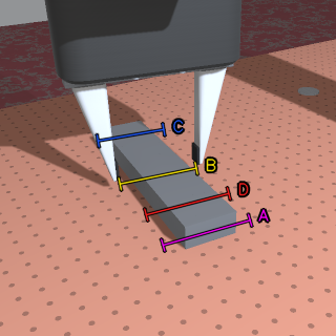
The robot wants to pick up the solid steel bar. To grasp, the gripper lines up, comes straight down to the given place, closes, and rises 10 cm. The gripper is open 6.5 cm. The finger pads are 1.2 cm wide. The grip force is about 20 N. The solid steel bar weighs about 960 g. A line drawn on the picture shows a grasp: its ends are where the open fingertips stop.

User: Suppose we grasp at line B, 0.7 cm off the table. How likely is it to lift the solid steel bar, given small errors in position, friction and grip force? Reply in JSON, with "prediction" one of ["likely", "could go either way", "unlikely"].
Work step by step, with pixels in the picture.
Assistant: Open fingertips: (119, 183) and (196, 168)
Way in: clear.
The fingers overlap it by 1.1 cm from their tips.
Width at the pads: 3.9 cm
Once gripped, the pads press on it about 5° from head-on.
Weight: about 960 g
Center of mass: (159, 173), 0.1 cm horizontally from the middle of where it's gripped
The pads can hold that.
Answer: {"prediction": "likely"}
